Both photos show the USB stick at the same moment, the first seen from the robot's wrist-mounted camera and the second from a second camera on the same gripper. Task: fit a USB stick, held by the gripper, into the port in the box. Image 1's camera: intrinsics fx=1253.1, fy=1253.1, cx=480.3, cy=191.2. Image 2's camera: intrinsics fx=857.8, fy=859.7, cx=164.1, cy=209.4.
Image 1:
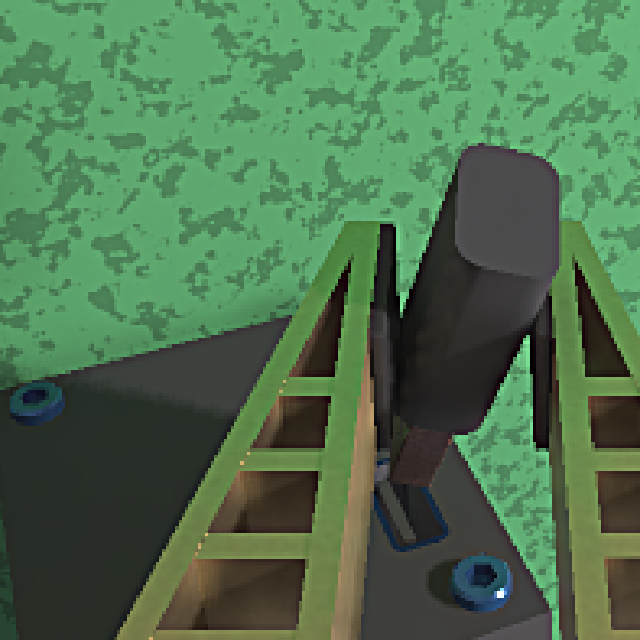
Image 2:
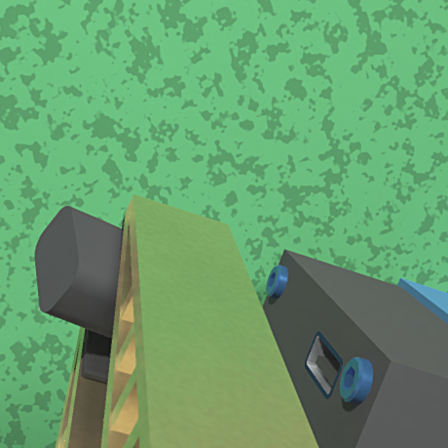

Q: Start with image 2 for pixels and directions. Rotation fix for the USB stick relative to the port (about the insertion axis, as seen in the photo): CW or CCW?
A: CCW
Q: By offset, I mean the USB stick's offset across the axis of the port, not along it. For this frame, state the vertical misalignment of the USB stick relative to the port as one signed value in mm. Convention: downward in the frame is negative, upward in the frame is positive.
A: +0.6 mm
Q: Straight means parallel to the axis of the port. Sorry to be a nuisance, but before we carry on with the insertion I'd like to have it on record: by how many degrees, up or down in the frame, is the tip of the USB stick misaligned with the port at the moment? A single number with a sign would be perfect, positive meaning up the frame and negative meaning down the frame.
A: -4°
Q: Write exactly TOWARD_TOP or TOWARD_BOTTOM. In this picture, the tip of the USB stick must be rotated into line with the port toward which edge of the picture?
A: TOWARD_TOP
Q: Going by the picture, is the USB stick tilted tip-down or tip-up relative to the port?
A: tip-down
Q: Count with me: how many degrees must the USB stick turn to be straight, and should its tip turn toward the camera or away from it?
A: 21 degrees, toward the camera.
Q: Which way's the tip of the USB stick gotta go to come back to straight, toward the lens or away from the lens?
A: Toward
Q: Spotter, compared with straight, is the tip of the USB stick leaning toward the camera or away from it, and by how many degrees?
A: Away from the camera, 21°
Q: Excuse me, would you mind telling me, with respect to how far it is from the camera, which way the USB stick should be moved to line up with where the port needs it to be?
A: Farther from the camera
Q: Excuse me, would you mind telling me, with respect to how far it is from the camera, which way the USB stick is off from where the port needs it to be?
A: Too near the camera
